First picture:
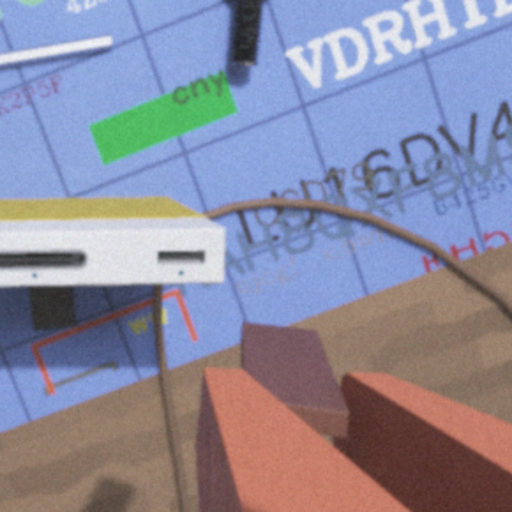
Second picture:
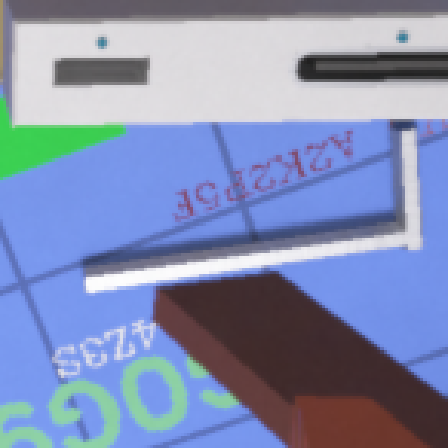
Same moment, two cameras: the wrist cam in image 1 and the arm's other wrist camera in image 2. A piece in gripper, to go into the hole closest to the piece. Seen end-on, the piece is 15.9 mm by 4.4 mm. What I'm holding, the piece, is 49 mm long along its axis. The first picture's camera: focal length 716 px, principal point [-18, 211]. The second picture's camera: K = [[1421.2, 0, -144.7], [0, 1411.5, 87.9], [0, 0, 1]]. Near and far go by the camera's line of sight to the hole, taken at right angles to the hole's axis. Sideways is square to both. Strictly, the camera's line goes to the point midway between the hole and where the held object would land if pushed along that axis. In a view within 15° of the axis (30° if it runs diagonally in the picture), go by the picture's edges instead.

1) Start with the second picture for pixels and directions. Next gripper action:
Tilt the piece's back end 16° left and 10° towards the camera, pivoting on its tip. Turn it 3° counterclockwise, as seen from its back end. Then push it straight in.
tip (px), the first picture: [277, 334]
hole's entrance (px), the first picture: [181, 257]
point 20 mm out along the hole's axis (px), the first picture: [197, 270]
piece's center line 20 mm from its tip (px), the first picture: [283, 362]
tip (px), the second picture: [214, 295]
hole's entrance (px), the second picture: [101, 71]
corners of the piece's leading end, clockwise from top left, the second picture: [154, 285], [276, 270], [272, 304], [151, 320]
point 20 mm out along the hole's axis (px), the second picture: [120, 109]
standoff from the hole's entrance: 85 mm
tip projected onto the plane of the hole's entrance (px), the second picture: [101, 73]
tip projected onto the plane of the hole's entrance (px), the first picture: [181, 257]
